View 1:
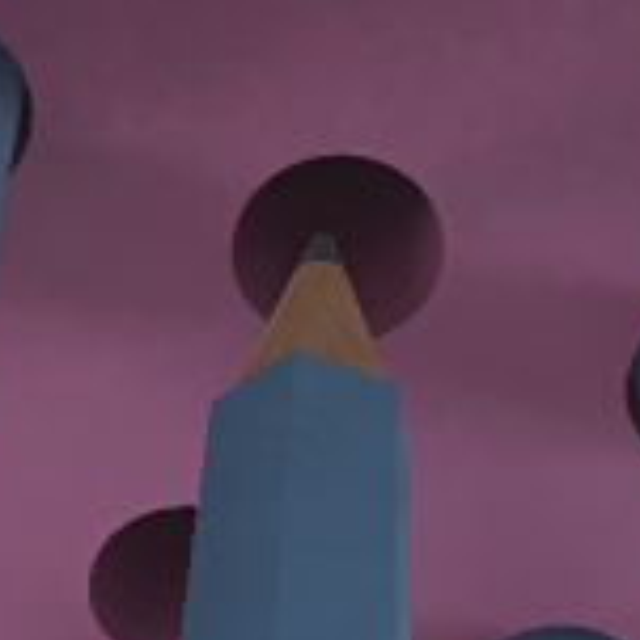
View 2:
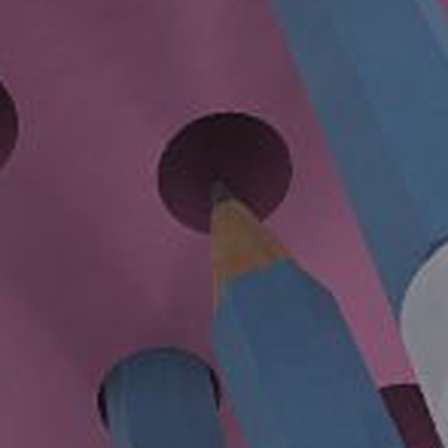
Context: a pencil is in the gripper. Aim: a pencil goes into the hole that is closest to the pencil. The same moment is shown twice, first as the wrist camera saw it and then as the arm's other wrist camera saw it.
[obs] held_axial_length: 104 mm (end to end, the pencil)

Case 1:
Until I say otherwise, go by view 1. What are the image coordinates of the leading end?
[322, 240]
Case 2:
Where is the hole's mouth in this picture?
[337, 251]
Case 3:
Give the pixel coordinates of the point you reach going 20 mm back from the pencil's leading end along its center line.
[311, 436]
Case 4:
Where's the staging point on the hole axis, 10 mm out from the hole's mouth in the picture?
[346, 330]
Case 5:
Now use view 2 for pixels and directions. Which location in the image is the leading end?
[217, 186]
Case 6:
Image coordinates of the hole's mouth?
[224, 175]
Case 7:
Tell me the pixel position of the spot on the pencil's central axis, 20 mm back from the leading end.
[269, 313]
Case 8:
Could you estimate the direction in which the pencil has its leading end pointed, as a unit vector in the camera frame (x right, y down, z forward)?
[-0.21, -0.66, 0.72]
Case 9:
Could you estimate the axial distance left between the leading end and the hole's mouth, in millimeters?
0.2 mm
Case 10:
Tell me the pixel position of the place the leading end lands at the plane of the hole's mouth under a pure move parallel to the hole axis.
[216, 185]
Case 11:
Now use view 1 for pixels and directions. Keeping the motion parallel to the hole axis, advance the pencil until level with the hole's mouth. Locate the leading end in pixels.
[322, 239]
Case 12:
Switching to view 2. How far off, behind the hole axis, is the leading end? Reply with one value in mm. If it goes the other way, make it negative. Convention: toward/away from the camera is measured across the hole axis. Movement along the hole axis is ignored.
0.8
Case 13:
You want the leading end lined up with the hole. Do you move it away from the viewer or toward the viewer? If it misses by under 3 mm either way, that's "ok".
ok
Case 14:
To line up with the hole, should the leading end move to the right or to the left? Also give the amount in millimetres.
right, 0.9 mm
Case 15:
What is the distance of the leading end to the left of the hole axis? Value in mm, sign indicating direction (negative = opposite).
0.9
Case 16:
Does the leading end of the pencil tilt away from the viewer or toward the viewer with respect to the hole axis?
toward
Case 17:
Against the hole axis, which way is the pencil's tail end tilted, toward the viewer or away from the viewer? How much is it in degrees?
away, 5 degrees
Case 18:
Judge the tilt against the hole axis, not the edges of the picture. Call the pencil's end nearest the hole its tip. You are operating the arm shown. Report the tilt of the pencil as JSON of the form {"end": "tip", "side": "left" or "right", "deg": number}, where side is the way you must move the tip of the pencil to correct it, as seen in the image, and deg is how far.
{"end": "tip", "side": "right", "deg": 4}
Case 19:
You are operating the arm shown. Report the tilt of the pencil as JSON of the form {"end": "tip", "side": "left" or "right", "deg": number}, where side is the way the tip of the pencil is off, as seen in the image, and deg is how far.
{"end": "tip", "side": "left", "deg": 4}
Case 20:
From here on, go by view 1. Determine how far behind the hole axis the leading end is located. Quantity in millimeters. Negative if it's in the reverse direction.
-0.9
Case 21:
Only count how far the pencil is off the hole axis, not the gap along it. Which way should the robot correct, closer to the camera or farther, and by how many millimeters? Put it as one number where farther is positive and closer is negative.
+0.9 mm
